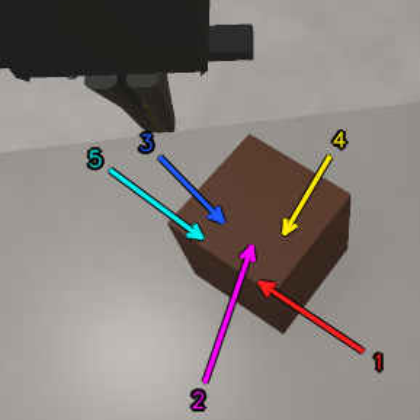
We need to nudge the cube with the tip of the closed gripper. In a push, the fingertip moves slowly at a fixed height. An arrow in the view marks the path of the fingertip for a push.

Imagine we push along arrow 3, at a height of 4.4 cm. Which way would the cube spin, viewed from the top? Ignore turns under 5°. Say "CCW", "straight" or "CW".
CCW
